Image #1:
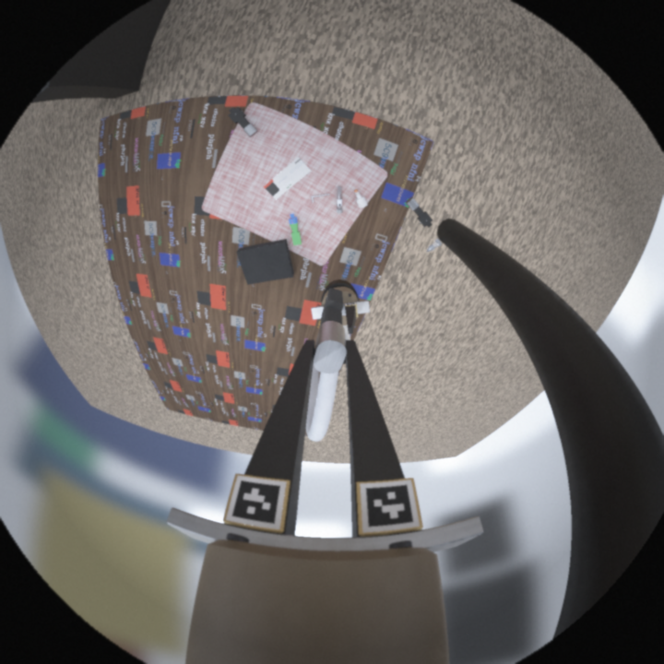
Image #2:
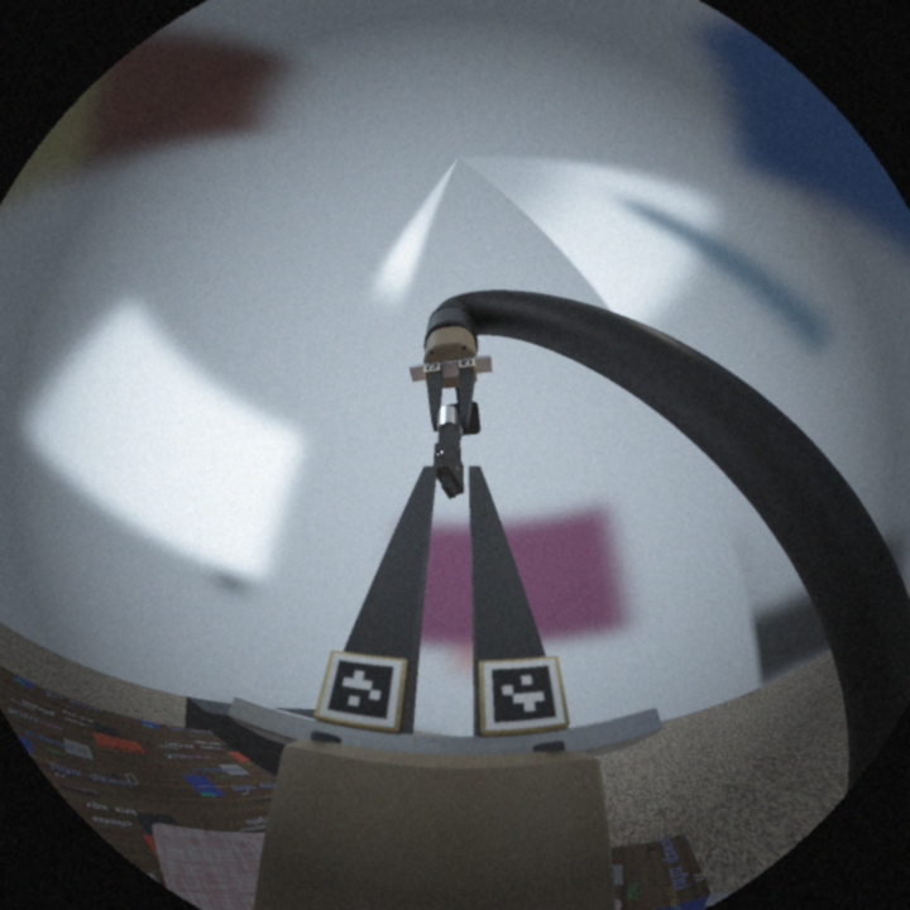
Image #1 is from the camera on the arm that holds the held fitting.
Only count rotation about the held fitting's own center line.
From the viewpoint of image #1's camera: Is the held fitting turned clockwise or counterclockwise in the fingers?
clockwise
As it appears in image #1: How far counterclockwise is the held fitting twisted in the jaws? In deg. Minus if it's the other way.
-16
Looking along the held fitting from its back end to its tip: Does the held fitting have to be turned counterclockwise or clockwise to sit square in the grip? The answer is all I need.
counterclockwise
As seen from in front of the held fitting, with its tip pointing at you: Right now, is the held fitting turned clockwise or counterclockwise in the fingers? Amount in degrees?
counterclockwise, 16 degrees
